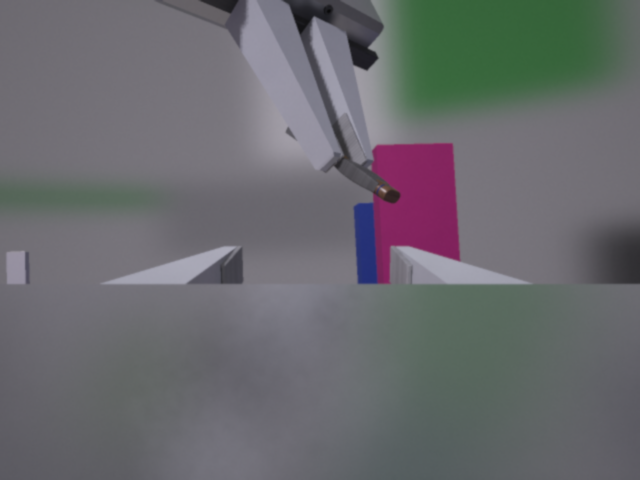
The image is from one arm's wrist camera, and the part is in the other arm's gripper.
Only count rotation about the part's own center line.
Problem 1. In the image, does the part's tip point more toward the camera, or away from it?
toward

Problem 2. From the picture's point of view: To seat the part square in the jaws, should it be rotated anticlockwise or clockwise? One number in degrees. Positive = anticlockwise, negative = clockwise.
+7
